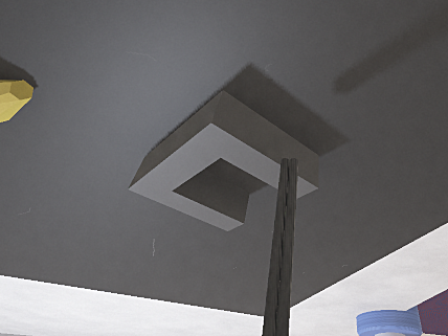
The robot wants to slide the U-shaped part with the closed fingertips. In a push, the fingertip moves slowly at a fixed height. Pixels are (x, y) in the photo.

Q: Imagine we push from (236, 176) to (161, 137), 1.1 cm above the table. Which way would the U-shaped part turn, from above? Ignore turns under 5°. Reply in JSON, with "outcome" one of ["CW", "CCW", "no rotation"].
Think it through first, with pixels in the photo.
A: In the photo, it goes mostly left.
The center of mass is at (216, 166).
The push's line passes through the center of mass.
Pushing left, through the center of mass, slides it with almost no turn.
Answer: {"outcome": "no rotation"}
